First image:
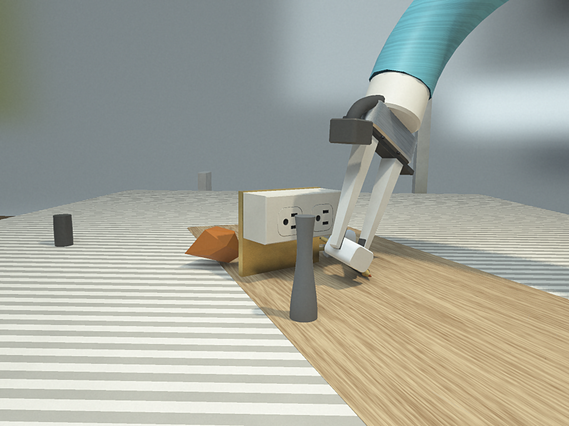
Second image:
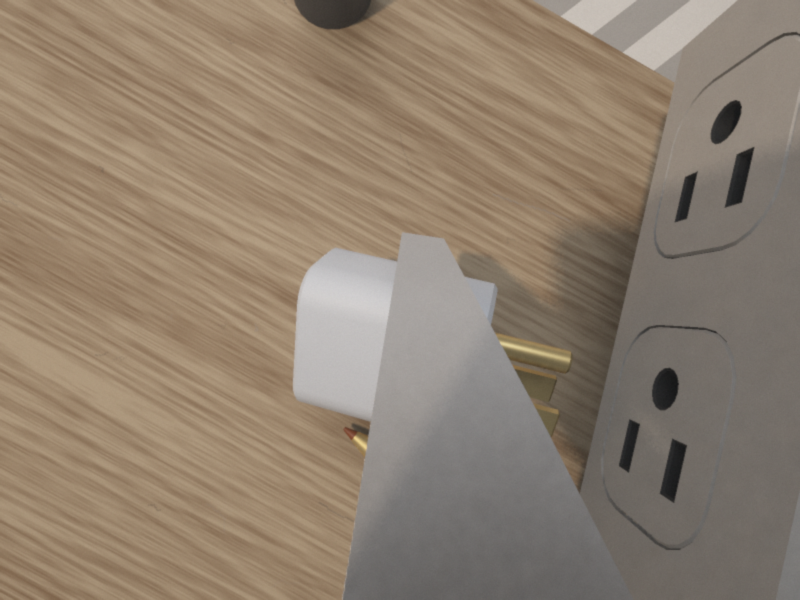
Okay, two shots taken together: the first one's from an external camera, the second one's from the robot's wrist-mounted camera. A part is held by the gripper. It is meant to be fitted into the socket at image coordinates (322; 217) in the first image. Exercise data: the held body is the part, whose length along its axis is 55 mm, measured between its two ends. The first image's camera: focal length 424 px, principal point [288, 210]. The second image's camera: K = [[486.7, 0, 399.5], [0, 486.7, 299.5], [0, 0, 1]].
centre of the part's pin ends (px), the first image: [325, 240]
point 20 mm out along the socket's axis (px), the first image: [334, 220]
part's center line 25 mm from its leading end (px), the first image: [341, 248]
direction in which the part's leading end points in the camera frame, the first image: [-0.60, -0.30, 0.74]
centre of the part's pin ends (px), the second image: [561, 386]
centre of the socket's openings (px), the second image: [656, 425]
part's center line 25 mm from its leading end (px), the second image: [443, 356]
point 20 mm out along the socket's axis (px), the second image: [535, 396]
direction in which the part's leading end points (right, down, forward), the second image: [0.96, 0.23, -0.16]
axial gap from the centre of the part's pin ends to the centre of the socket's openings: 0.7 cm
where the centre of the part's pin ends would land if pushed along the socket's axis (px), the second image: [593, 394]
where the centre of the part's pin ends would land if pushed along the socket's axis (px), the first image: [321, 239]

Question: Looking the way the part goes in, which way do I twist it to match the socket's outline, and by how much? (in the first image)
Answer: Counterclockwise, 28°

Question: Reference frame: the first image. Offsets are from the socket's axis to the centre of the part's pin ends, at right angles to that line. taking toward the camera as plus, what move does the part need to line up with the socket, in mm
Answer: +5 mm

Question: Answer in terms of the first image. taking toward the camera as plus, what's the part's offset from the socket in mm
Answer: -5 mm

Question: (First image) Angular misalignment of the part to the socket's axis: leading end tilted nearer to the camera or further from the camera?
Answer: nearer

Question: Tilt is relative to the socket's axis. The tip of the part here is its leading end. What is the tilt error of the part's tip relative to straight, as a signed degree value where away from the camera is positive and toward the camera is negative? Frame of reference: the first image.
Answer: -3°

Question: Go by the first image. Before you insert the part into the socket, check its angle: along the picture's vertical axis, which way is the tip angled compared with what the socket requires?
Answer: Up

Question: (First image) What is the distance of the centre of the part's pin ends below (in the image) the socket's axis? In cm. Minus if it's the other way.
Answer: 2.3

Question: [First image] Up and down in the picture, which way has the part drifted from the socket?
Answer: Down

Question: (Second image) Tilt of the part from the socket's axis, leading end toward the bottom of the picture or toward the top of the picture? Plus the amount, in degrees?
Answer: 1° down
